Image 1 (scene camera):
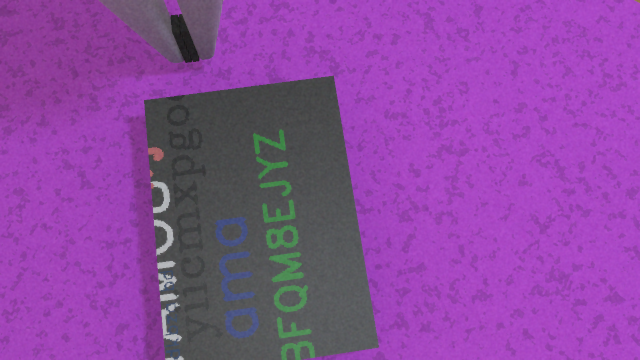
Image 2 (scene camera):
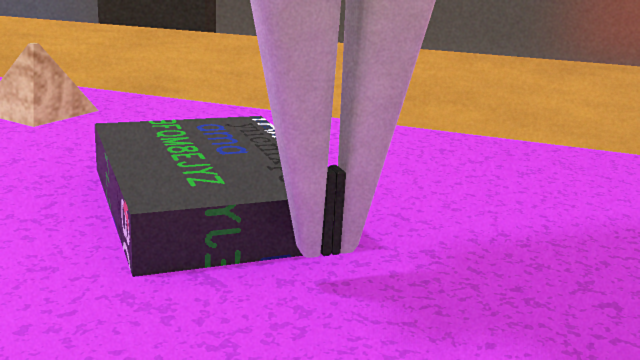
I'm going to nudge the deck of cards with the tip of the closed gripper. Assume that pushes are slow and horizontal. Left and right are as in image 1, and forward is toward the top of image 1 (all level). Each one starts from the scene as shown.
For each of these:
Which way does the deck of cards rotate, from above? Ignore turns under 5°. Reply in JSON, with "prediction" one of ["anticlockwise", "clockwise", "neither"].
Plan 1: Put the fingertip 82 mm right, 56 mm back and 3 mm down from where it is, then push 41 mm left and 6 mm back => {"prediction": "clockwise"}
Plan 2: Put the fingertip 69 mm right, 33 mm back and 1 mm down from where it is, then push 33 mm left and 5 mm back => {"prediction": "anticlockwise"}
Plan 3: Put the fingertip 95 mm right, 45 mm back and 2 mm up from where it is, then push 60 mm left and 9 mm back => {"prediction": "neither"}
